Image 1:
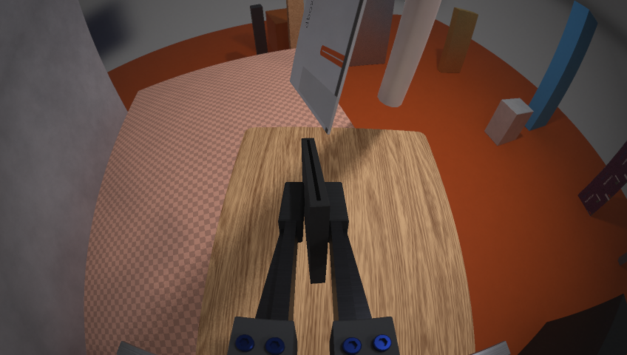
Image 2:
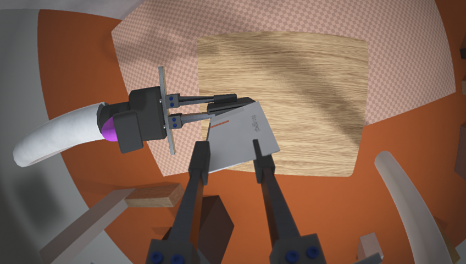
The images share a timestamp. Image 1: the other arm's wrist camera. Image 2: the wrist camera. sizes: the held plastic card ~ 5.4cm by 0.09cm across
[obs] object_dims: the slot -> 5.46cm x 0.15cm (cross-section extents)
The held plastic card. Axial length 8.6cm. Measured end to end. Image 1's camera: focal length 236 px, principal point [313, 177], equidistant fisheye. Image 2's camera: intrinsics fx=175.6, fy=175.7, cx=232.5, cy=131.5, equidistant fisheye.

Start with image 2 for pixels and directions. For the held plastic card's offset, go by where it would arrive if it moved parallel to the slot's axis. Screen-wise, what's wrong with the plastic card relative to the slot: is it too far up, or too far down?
It's too far up on the screen.
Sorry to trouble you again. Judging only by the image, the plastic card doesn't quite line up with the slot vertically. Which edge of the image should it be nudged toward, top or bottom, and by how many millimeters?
Bottom, 2.9 mm
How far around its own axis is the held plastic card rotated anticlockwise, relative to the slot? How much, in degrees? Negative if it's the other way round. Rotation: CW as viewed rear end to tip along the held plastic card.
13
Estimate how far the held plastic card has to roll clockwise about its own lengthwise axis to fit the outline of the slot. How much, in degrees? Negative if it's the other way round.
13
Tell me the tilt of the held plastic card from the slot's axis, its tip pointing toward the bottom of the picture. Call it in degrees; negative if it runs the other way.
-12
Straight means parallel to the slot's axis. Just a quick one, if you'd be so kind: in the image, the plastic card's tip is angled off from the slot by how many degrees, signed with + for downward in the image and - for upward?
-12°
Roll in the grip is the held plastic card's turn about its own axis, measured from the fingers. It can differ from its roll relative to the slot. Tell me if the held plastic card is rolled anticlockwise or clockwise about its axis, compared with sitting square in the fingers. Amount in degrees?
anticlockwise, 20°
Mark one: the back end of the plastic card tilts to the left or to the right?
left
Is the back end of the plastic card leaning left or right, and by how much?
Left, 5°
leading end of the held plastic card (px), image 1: [304, 101]
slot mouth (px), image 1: [312, 163]
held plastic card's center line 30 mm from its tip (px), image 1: [321, 27]
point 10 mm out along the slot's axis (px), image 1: [312, 143]
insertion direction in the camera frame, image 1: [0.00, 0.85, 0.53]
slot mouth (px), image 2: [231, 108]
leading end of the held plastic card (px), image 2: [234, 109]
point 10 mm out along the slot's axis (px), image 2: [232, 109]
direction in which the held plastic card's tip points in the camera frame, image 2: [-0.03, -0.50, 0.87]
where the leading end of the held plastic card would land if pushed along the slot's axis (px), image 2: [231, 105]
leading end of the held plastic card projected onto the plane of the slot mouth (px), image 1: [305, 163]
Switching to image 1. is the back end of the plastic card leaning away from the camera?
no
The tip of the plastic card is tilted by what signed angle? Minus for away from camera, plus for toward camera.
-6°
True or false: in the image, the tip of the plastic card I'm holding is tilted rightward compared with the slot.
False
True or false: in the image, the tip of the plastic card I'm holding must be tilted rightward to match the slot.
True
